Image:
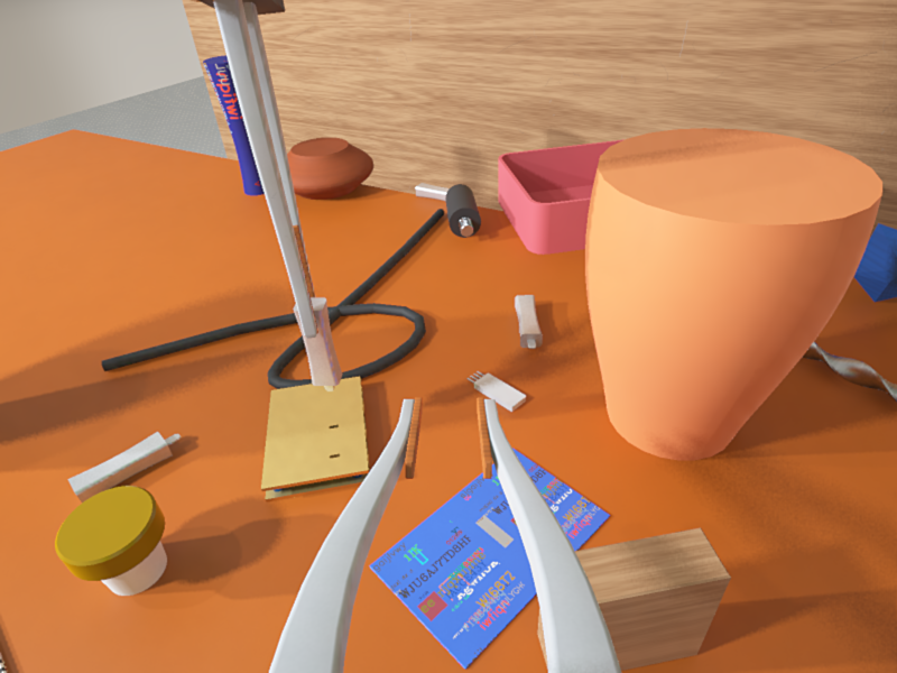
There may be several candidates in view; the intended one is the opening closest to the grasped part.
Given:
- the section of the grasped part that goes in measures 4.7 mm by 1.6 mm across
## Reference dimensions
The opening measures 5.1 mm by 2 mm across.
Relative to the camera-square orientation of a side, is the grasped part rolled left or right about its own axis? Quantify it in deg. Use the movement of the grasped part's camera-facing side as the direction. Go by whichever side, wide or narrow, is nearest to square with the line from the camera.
Hard to tell from this view: somewhere between 36° left and 4° right. A closer look or another angle would help.

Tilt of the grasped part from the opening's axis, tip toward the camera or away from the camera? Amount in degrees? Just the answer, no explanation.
0°

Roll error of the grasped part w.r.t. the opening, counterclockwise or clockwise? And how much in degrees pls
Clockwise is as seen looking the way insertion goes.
Unclear from this view: somewhere between 25° clockwise and 15° counterclockwise. I'd look again from closer, or from another side.

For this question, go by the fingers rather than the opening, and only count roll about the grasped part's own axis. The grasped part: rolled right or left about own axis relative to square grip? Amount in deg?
Can't tell exactly from this view: somewhere between 27° left and 13° right. A closer look or another angle would help.

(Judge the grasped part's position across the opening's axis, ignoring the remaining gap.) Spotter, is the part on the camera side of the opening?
No

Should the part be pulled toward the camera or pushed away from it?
pulled
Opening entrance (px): (333, 426)
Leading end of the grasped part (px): (330, 390)
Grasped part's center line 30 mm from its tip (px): (318, 339)
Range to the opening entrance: 28.7 cm
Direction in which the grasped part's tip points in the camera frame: [0.05, 0.80, 0.60]
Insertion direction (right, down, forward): [0.05, 0.80, 0.60]
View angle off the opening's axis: 46°
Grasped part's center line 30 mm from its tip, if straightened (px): (318, 339)
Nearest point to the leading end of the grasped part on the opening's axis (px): (326, 394)
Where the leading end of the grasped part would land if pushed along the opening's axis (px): (338, 422)
